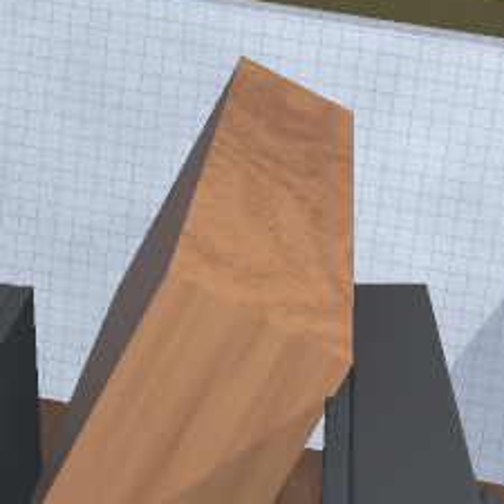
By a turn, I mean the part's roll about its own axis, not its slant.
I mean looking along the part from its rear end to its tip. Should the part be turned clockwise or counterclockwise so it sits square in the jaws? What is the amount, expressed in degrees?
counterclockwise, 28°

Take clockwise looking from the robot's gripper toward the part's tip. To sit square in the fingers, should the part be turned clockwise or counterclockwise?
counterclockwise

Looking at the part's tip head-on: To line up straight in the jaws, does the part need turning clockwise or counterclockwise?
clockwise
